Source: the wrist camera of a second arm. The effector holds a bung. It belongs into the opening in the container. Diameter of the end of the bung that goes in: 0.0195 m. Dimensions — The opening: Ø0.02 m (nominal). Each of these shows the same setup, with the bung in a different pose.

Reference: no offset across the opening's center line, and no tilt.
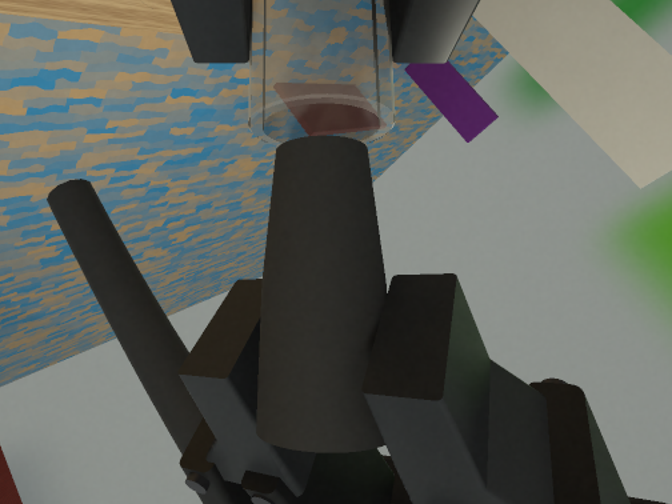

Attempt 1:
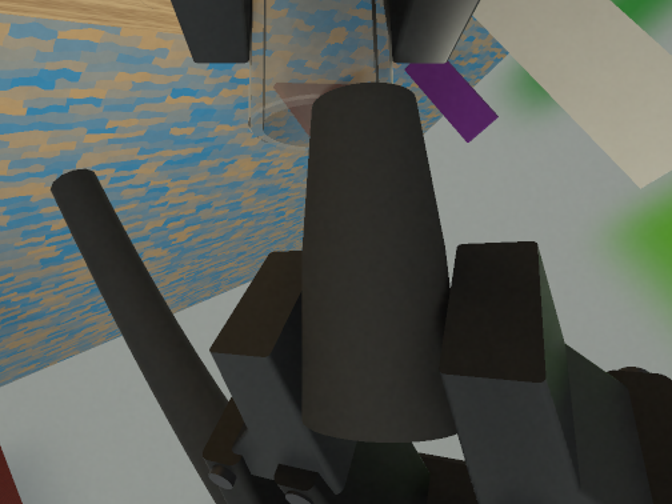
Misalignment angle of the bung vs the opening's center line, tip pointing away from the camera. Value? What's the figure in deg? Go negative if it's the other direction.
0

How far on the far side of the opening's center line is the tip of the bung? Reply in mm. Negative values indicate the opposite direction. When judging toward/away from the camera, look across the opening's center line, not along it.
-8.8

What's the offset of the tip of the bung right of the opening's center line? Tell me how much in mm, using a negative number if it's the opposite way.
6.7
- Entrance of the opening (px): (321, 128)
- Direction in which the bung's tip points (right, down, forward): [-0.02, -0.98, 0.21]

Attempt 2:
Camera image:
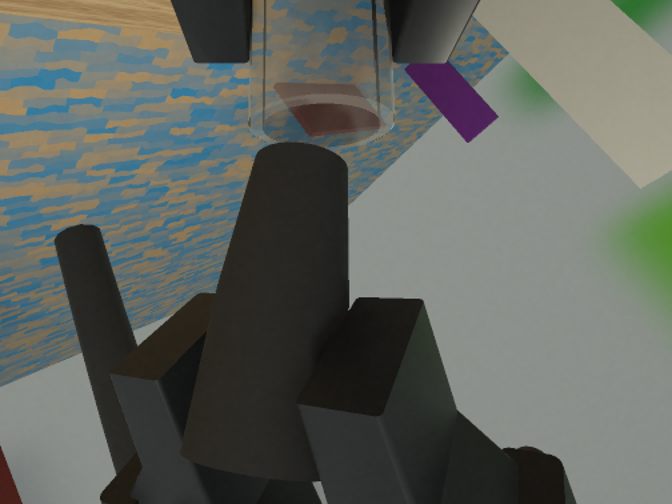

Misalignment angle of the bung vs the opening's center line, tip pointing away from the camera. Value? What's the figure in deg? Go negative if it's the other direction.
10

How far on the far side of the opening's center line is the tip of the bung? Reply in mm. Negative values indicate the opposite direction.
-1.0

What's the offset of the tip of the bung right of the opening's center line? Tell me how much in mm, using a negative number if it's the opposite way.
-3.4
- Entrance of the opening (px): (321, 128)
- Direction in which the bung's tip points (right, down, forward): [0.13, -0.92, 0.37]

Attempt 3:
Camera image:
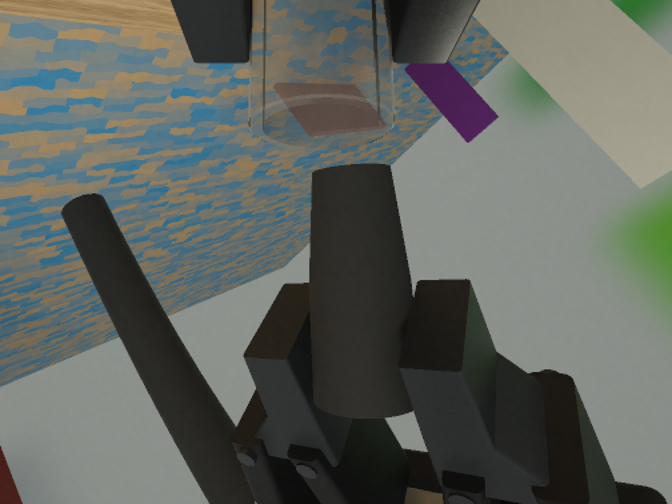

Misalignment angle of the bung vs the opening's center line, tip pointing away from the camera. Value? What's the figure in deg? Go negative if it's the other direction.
-8

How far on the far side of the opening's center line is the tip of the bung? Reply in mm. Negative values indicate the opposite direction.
13.8

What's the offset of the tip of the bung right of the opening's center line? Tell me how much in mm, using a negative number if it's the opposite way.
5.2
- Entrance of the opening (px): (321, 128)
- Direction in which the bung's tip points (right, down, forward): [-0.06, -0.99, 0.08]

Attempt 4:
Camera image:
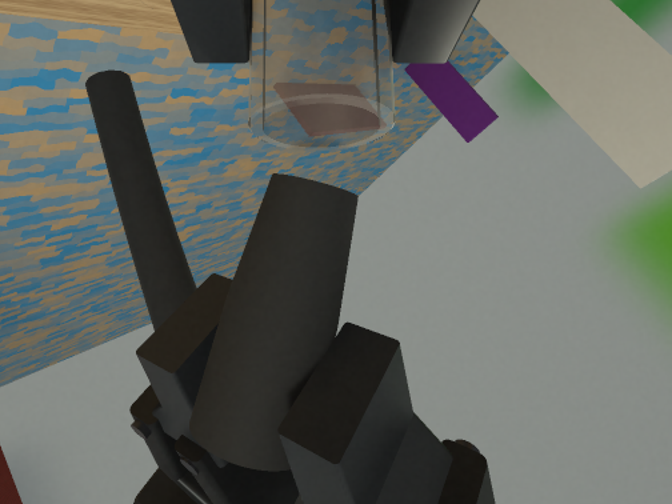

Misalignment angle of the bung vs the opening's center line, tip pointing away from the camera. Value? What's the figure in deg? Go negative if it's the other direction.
-8

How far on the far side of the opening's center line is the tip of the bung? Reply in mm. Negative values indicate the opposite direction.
3.1

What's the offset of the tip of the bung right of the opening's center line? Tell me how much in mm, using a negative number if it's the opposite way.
-1.2
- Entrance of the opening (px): (321, 128)
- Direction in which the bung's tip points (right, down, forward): [0.26, -0.97, 0.05]

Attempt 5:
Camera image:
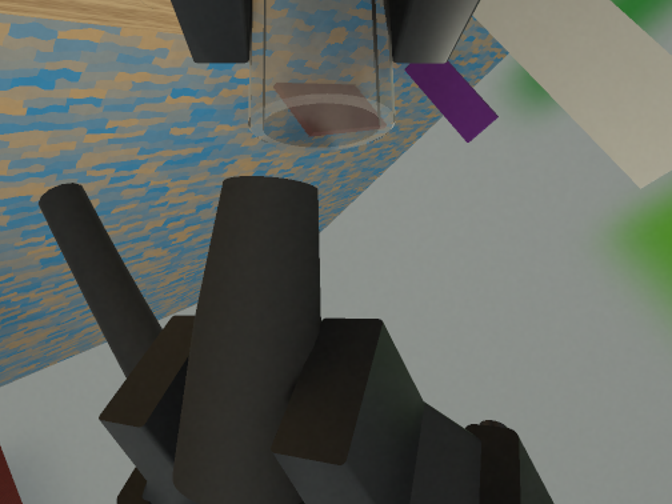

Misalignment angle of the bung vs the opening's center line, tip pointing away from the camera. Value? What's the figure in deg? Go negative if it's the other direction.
-3

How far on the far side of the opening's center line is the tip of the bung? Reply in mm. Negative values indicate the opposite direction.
-1.9

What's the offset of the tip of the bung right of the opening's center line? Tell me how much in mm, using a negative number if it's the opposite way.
-8.4
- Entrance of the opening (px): (321, 128)
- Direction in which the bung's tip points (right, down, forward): [0.08, -0.98, 0.16]

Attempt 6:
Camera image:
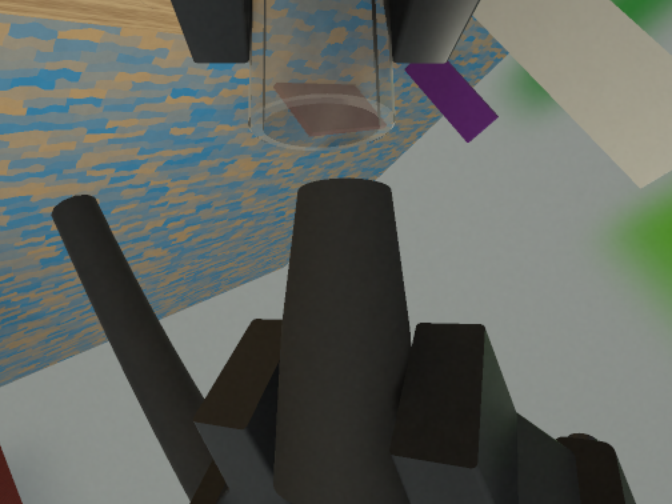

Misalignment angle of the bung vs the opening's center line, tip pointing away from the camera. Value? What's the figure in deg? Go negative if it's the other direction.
2

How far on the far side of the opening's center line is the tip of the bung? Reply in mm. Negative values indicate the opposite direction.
0.5

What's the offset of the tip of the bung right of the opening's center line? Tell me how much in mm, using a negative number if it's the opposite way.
3.6
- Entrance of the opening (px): (321, 128)
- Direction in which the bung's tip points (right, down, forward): [0.02, -0.97, 0.24]
